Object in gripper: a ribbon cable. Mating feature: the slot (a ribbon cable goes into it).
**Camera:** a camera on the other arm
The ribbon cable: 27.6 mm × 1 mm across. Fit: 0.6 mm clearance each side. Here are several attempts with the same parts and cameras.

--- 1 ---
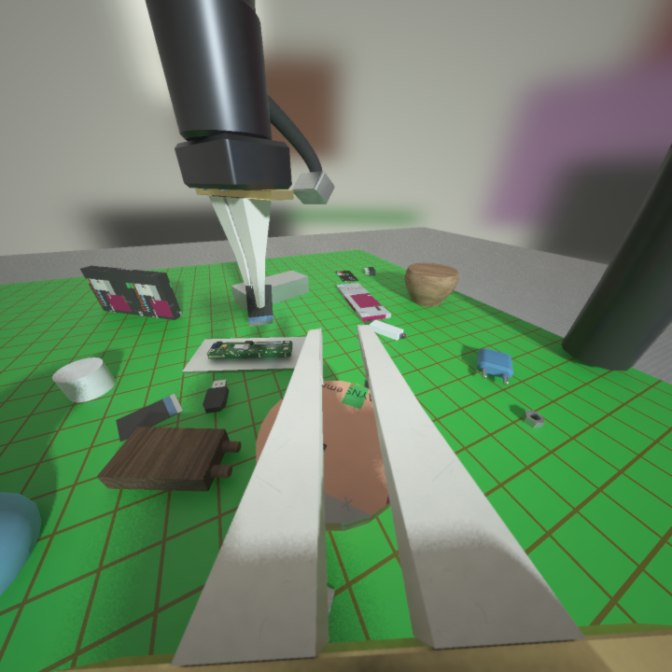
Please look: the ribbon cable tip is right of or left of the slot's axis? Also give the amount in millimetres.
Left, 4.7 mm
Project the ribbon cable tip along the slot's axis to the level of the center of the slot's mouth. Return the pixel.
[264, 339]
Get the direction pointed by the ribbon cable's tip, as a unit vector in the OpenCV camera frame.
[-0.04, 0.93, 0.37]

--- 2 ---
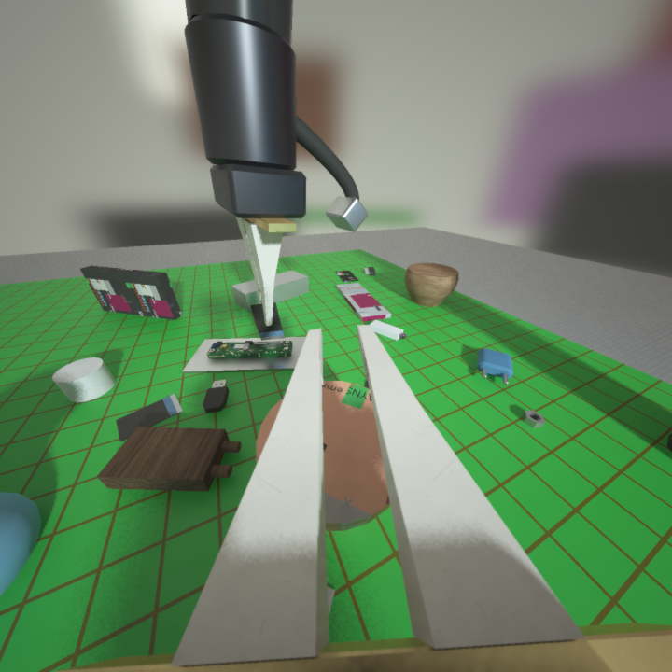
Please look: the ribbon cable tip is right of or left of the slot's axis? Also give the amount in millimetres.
Right, 5.5 mm
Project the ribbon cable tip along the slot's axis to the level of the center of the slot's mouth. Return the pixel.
[273, 342]
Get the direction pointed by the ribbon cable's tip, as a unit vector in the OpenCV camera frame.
[0.11, 0.84, 0.53]

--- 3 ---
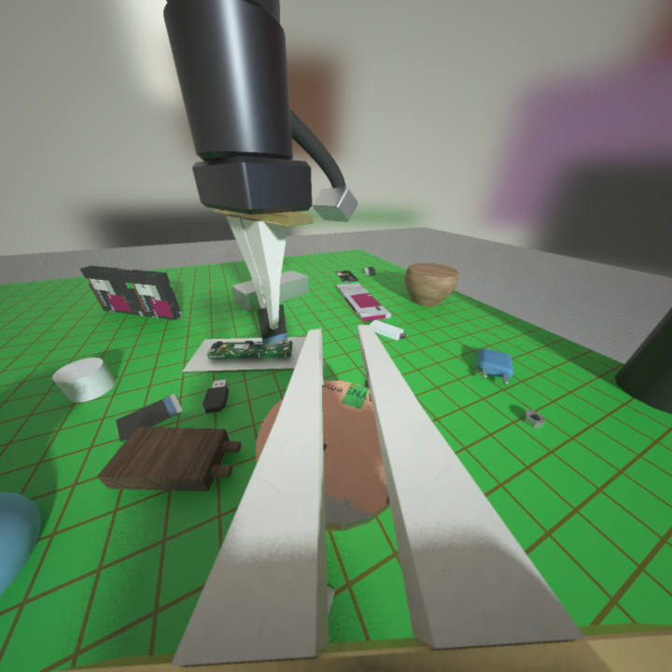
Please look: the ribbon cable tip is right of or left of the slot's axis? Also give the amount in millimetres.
Right, 7.4 mm
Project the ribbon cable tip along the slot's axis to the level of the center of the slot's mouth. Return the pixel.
[276, 348]
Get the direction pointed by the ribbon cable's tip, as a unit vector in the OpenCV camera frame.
[-0.01, 0.84, 0.54]

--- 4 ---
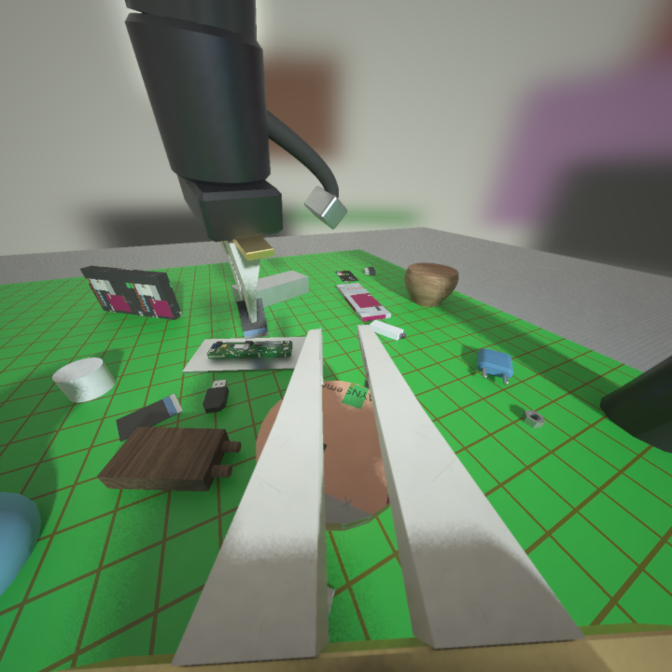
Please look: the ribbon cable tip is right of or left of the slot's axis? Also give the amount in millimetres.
Left, 11.8 mm
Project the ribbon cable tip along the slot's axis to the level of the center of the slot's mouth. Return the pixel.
[257, 339]
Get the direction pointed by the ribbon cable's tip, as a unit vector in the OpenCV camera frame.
[0.11, 0.95, 0.30]

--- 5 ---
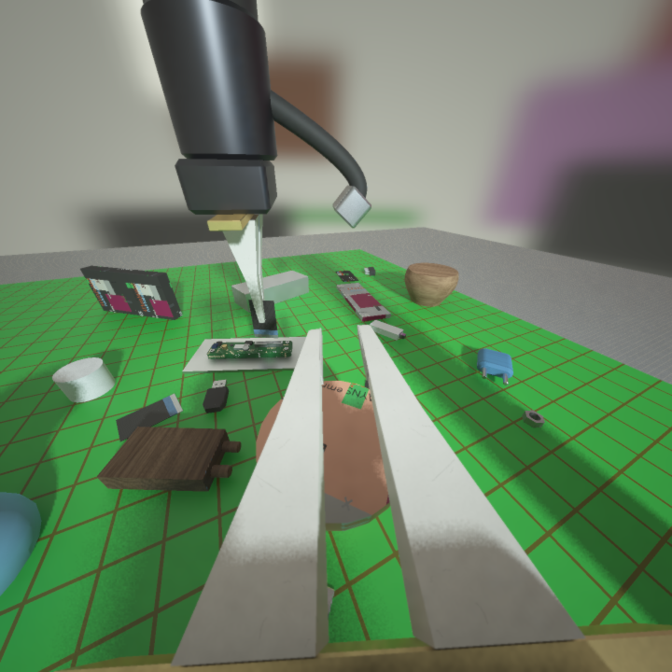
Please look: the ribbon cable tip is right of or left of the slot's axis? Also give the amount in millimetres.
Left, 1.5 mm
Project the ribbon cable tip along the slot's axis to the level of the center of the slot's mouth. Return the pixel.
[267, 343]
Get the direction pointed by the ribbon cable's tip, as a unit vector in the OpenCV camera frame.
[-0.01, 0.87, 0.49]

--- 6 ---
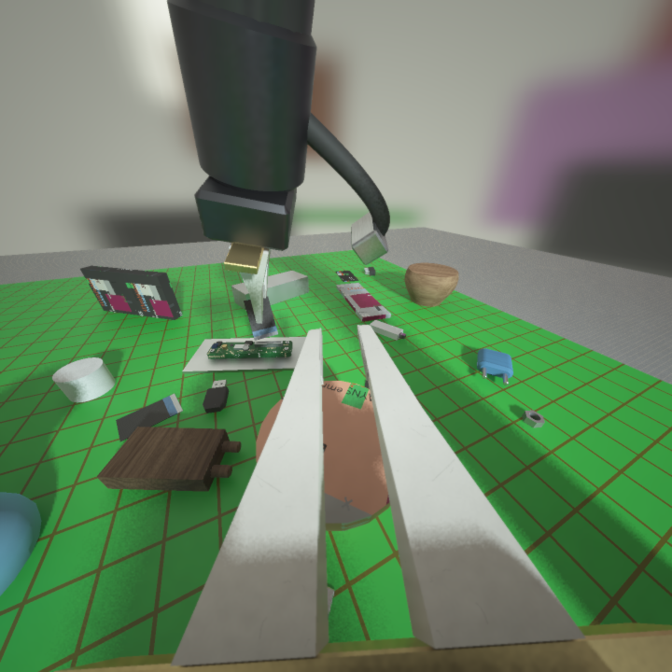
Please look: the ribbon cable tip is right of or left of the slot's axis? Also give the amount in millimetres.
Left, 1.2 mm
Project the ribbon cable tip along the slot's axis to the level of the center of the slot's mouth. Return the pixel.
[267, 344]
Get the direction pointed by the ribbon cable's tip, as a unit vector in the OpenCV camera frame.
[0.23, 0.96, 0.14]

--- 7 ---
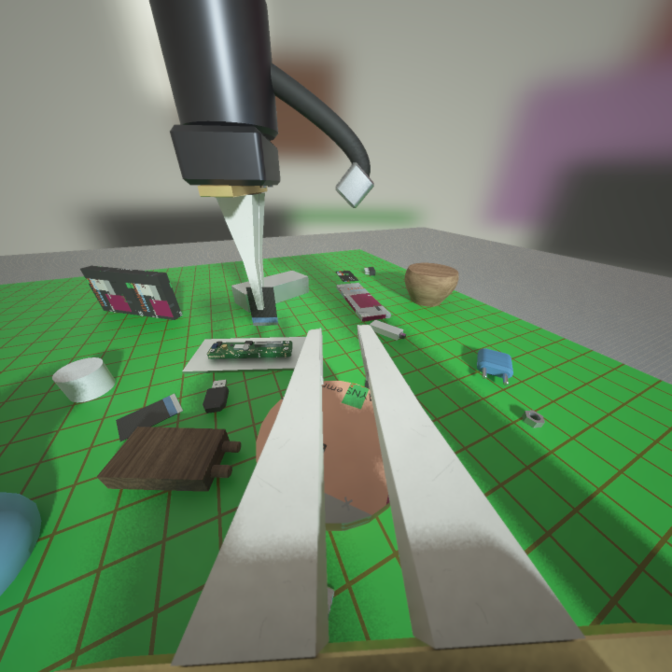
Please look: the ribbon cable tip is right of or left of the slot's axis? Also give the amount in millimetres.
0.0 mm
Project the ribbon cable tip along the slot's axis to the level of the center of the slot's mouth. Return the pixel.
[268, 342]
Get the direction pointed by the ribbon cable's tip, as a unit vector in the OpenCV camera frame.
[-0.01, 0.84, 0.54]
